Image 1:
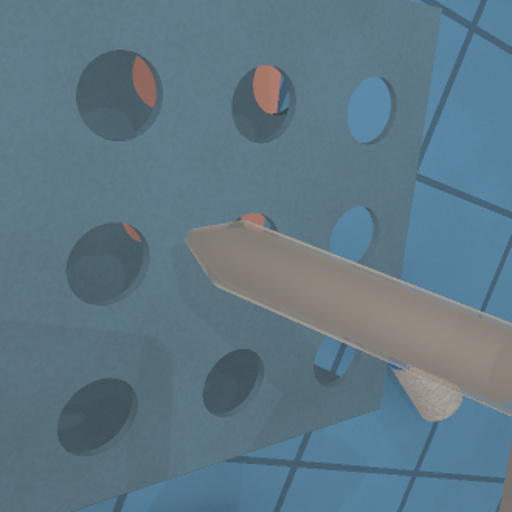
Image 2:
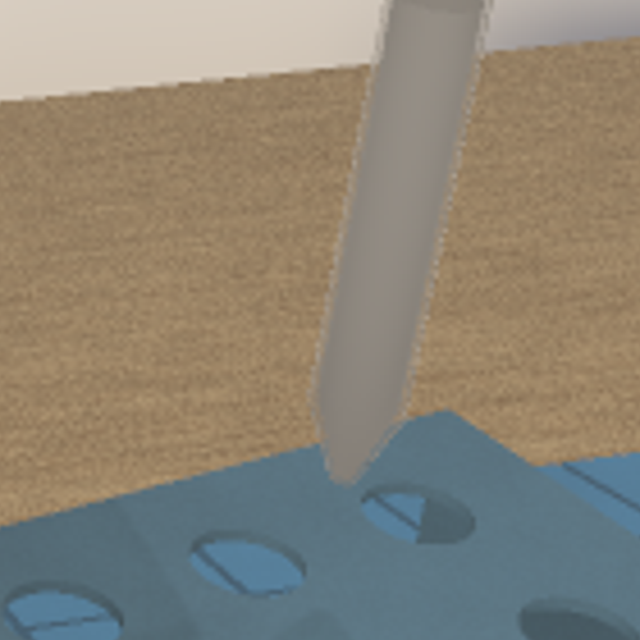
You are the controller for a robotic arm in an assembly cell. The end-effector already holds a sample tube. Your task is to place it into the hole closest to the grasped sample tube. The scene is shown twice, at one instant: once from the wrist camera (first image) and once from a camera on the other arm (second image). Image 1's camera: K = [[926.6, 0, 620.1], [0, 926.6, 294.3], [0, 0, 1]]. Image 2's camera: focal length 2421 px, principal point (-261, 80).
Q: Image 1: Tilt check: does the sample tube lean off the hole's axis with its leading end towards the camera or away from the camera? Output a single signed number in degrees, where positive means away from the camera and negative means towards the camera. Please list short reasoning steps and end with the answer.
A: Leading end at (192, 237)
50 mm back along its center line: (469, 351)
If it were straight, that would be at (463, 352)
The difference has a component of 5.2 px away from the camera
At about 4.5 px/mm, that's 5.2 / 4.5 = 1.2 mm
Its back end leans asin(1.2 / 50) = 1° that way, so its leading end points towards the camera
Final answer: -1
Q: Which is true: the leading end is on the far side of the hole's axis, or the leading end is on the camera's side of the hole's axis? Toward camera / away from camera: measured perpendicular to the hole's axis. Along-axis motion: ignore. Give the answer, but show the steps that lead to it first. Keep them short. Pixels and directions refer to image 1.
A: Image 1: leading end at (192, 237), hole at (109, 264)
Image 2: leading end at (342, 479), hole at (247, 562)
Let g be the gap along the axis, d the offset away from image 1's camera, and s the offset downward in image 1
s ≈ -8.4 mm
In image 1 it looks 7.4 mm out along the axis: 0.61 g + 0.79 d + 0.04 s = 7.4
In image 2 it looks 10.5 mm out along the axis: 0.84 g - 0.51 d - 0.16 s = 10.5
Solving: g = 11.5 mm, d = 0.9 mm
Final answer: far side
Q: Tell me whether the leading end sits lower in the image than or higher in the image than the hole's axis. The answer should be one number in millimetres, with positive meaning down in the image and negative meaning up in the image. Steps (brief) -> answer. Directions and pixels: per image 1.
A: Leading end at (192, 237), hole at (109, 264)
Gap along the axis ≈ 11.4 mm
Pushed straight in, it lands at (142, 215)
Its miss has a component of 57.7 px up in the image
Scale that way ≈ 6.87 px/mm
Offset = 57.7 / 6.87 = 8.4 mm
Final answer: -8.4
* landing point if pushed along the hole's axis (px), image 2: (325, 569)
